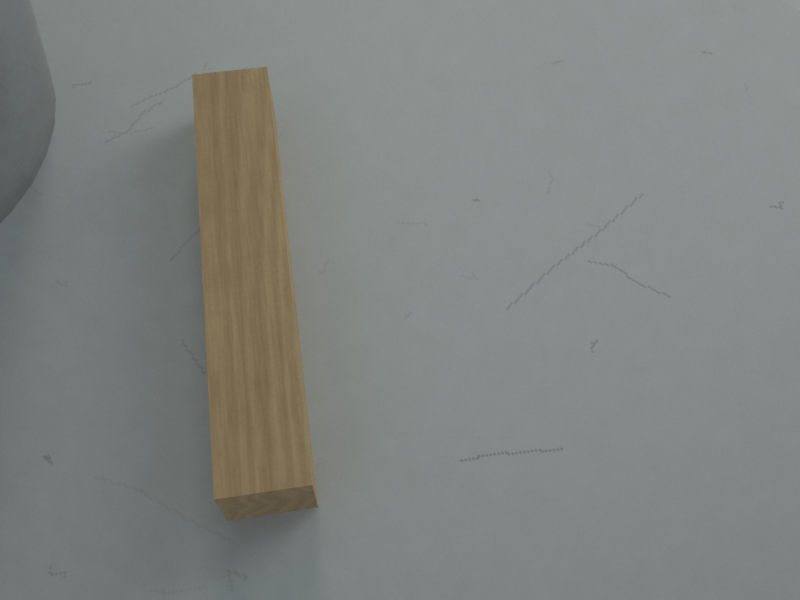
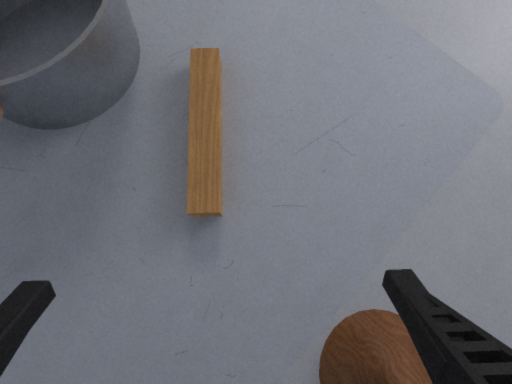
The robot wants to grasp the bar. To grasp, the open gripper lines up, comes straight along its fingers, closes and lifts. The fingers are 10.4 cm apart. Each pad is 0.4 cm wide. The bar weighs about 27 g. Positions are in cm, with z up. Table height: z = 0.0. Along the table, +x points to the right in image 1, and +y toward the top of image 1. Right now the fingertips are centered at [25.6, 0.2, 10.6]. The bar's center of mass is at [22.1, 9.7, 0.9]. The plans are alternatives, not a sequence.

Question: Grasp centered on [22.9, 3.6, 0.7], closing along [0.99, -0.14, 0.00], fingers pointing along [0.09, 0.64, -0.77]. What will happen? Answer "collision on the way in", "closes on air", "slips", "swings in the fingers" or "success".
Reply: slips

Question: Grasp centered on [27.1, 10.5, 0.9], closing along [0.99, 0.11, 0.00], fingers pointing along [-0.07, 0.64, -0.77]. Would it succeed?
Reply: No.

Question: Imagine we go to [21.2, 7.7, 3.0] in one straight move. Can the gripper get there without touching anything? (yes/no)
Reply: yes

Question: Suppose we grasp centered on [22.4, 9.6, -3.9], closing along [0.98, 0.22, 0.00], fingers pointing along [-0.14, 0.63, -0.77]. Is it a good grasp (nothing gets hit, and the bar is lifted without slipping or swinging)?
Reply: No

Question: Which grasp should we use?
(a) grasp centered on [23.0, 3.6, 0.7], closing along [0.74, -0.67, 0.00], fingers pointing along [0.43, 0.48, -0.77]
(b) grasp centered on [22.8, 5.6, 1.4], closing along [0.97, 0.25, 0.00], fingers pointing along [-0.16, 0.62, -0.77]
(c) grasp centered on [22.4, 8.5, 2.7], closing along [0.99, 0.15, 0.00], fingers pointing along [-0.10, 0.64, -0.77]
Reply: (b)

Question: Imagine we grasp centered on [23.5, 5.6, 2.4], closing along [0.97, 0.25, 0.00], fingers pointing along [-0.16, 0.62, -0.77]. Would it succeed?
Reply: No.

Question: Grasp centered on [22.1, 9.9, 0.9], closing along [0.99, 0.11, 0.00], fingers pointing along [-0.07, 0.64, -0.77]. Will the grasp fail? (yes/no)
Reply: no

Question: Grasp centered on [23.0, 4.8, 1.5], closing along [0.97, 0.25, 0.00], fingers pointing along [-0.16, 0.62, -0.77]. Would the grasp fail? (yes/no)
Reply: no

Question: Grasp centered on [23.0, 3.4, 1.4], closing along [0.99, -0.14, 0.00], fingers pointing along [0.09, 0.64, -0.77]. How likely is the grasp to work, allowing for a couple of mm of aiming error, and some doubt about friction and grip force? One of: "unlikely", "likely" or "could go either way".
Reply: unlikely
